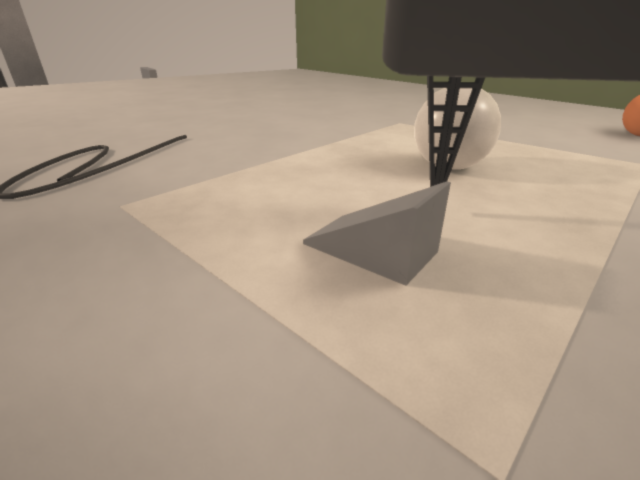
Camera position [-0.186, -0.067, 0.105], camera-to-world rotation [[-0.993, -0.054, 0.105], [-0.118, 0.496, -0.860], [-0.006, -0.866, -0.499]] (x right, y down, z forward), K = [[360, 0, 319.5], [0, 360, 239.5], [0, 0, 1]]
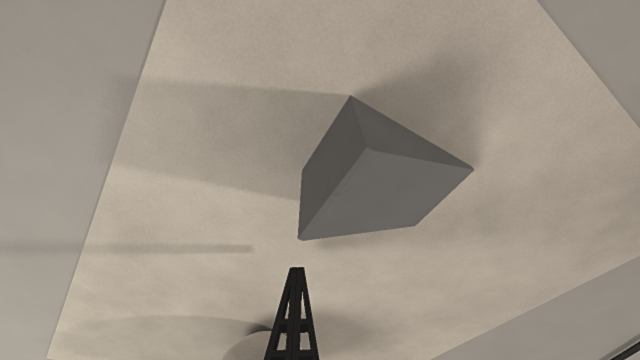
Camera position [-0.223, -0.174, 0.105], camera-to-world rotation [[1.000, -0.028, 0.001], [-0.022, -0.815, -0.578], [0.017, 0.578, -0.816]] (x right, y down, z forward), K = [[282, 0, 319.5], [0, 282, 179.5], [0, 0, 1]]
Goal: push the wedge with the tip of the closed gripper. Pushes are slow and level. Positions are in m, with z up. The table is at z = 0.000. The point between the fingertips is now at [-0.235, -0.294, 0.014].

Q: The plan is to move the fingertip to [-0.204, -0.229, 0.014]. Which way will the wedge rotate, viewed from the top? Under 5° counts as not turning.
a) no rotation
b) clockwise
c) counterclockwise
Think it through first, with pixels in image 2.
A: The push goes from [297, 271] to [369, 159].
In image 2, it goes mostly up.
The center of mass is at [375, 177].
The push's line passes left of the center of mass.
Pushing up, left of the center of mass, turns it clockwise.
Answer: b
